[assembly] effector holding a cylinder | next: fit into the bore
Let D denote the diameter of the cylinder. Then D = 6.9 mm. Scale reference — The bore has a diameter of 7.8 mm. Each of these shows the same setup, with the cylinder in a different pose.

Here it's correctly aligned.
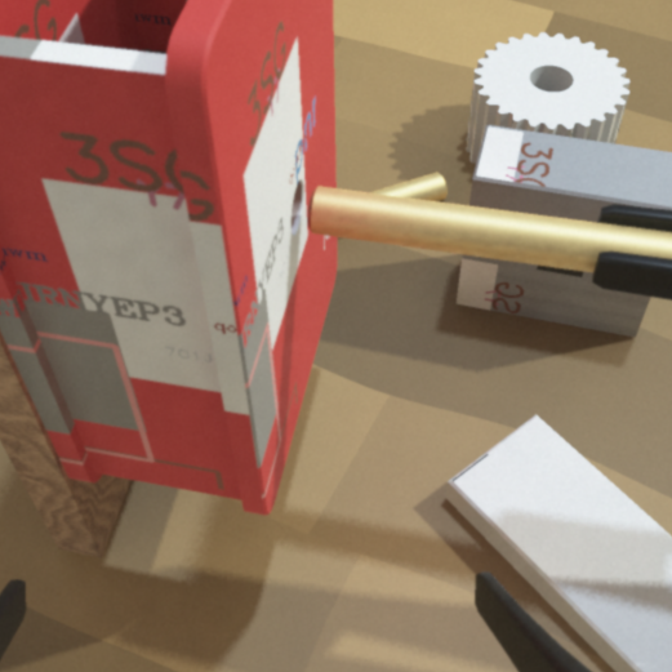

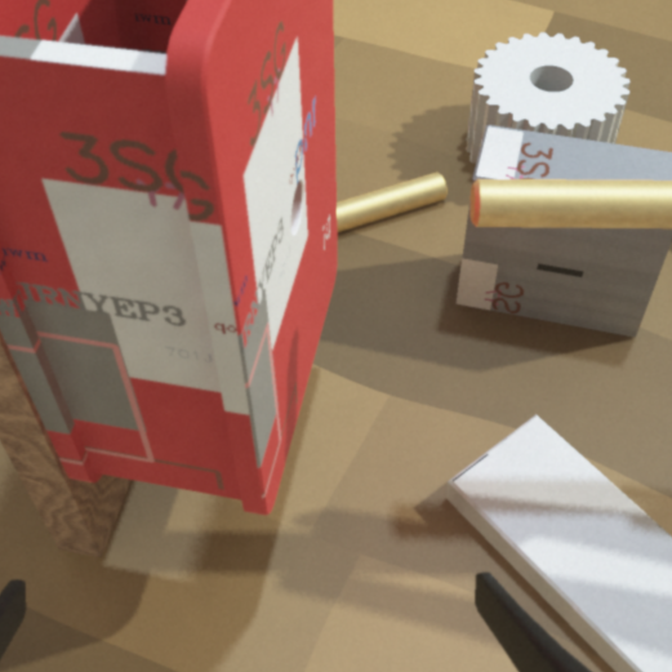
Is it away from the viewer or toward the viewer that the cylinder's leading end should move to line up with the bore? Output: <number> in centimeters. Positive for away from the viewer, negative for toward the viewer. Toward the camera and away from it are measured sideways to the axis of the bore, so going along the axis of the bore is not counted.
-0.34
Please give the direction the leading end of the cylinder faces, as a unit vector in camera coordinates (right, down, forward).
[-1.00, -0.01, 0.04]
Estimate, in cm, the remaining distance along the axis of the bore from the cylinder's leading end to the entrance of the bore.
2.50 cm
